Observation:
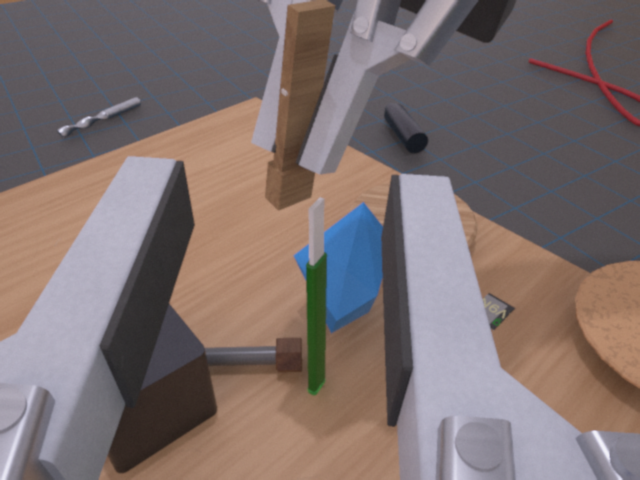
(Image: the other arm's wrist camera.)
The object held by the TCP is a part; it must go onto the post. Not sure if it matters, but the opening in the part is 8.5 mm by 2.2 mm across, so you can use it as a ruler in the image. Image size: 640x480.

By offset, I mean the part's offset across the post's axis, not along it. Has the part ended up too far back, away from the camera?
Yes
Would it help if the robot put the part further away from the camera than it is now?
No
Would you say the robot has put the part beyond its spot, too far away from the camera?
Yes
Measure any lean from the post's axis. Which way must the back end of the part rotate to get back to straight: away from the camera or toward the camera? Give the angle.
Away from the camera, 4°
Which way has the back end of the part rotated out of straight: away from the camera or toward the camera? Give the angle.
Toward the camera, 4°
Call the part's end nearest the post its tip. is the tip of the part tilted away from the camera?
yes
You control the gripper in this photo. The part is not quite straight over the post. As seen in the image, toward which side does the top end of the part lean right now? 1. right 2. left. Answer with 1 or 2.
1
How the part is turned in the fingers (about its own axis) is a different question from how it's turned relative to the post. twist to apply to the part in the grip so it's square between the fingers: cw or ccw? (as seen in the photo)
ccw
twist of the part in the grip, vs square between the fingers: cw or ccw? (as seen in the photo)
cw
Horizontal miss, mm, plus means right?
-10.1 mm
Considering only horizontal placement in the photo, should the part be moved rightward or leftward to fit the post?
It should be moved rightward.
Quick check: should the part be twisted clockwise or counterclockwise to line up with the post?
counterclockwise
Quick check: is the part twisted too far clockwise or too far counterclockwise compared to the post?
clockwise
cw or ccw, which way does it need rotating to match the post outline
ccw
